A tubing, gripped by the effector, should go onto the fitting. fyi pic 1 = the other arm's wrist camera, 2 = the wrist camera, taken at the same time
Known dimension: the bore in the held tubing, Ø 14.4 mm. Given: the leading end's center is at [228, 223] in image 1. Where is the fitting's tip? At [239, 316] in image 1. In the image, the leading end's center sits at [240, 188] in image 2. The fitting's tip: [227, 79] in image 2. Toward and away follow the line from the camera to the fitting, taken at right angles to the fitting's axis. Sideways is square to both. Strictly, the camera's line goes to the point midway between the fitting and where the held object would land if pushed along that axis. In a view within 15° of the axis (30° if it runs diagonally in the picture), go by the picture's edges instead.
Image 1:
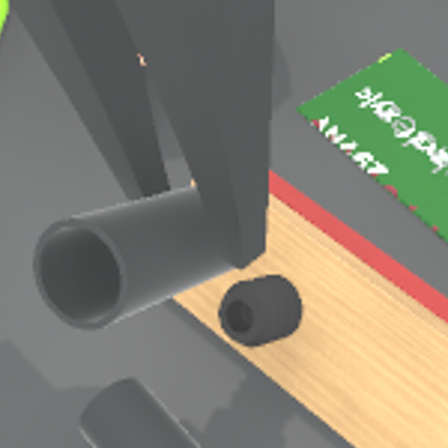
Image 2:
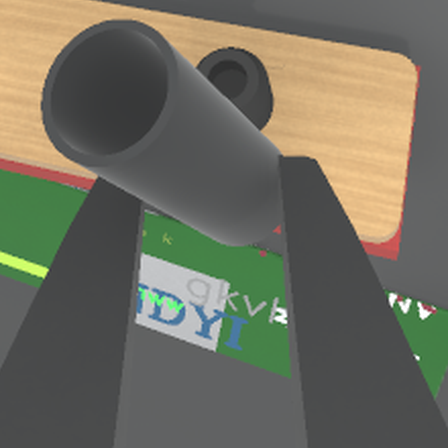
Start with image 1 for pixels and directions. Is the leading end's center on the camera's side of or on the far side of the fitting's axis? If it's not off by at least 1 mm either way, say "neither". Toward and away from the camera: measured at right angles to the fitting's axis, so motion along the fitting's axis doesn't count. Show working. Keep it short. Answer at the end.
Image 1: leading end at [228, 223], fitting at [239, 316]
Image 2: leading end at [240, 188], fitting at [227, 79]
Let g be the gap along the axis, d the offset away from image 1's camera, and s the offset downward in image 1
s ≈ -18.3 mm
In image 1 it looks -2.7 mm out along the axis: 0.63 g + 0.78 d + 0.06 s = -2.7
In image 2 it looks -4.1 mm across the axis (right is positive): 0.98 d - 0.17 s = -4.1
Solving: g = 6.6 mm, d = -7.4 mm
Final answer: Camera's side

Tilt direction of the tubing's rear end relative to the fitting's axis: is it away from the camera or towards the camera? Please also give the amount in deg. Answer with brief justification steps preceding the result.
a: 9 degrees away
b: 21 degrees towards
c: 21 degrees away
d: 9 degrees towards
Leading end at [228, 223]
30 mm back along its center line: [145, 252]
If it were straight, that would be at [118, 239]
The difference has a component of 21.5 px towards the camera
At about 4.36 px/mm, that's 21.5 / 4.36 = 4.9 mm
Its rear end leans asin(4.9 / 30) = 9° that way, so its leading end points away from the camera
Final answer: d

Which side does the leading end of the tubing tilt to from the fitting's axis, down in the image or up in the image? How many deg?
6 degrees up

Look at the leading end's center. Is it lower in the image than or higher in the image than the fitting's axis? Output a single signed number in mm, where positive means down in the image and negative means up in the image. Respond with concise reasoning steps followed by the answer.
Leading end at [228, 223], fitting at [239, 316]
Gap along the axis ≈ 6.4 mm
Pushed straight on, it lands at [248, 220]
Its miss has a component of 92.3 px up in the image
Scale that way ≈ 5.05 px/mm
Offset = 92.3 / 5.05 = 18.3 mm
Final answer: -18.3
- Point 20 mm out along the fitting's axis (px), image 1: [175, 334]
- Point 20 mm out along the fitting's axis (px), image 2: [211, 36]
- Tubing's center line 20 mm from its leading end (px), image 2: [196, 155]
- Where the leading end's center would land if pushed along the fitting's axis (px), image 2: [244, 197]

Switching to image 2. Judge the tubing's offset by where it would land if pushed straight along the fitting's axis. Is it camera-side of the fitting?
Yes.

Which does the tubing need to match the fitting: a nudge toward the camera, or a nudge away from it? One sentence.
It needs a nudge away from the camera.
